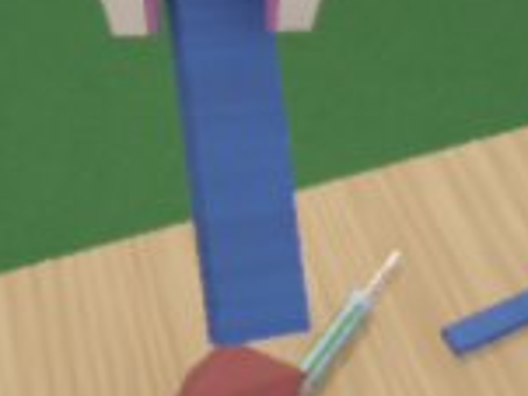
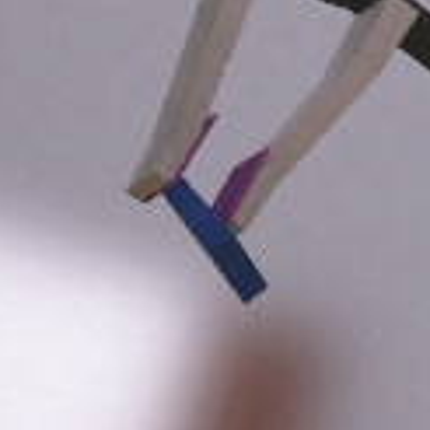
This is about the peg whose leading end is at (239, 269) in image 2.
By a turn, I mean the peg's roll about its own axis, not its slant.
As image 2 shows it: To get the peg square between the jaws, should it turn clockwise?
No

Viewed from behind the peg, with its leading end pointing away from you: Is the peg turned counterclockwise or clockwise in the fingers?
Counterclockwise

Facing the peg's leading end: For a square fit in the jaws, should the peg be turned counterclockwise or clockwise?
Counterclockwise

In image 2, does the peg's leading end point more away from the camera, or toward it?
Toward

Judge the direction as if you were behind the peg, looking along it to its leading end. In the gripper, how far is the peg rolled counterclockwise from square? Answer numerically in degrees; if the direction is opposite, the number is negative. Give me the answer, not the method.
21
